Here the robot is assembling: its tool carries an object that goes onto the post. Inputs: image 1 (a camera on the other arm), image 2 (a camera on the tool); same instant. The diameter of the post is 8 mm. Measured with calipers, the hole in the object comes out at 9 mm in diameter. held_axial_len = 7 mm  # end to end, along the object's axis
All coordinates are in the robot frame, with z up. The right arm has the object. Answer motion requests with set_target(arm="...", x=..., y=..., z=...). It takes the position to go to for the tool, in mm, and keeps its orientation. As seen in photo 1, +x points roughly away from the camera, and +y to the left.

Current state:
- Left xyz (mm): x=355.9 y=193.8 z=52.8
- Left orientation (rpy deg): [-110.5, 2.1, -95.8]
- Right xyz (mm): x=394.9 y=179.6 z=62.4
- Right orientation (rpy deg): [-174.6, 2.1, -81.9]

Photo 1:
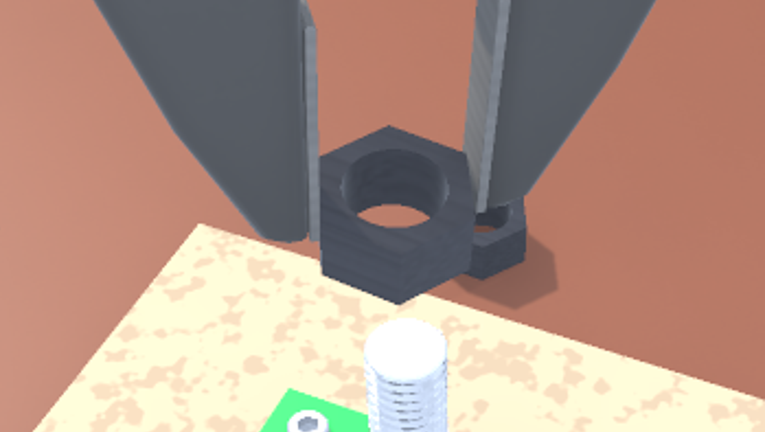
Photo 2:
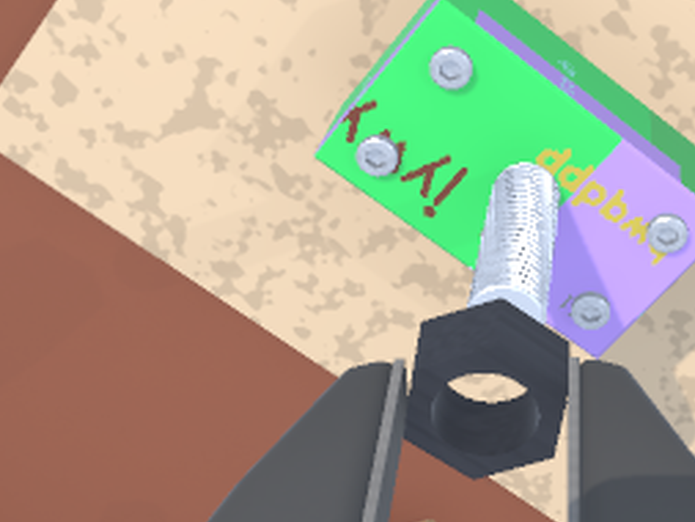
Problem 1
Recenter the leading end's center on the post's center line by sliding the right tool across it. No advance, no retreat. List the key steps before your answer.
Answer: Now at x=394.9 y=179.6 z=62.4
Move by x=-2.5 y=-0.6 z=0.0
x: 394.9 - 2.5 = 392.4
y: 179.6 - 0.6 = 179.0
z: 62.4 + 0.0 = 62.4
Answer: set_target(arm="right", x=392.4, y=179.0, z=62.4)
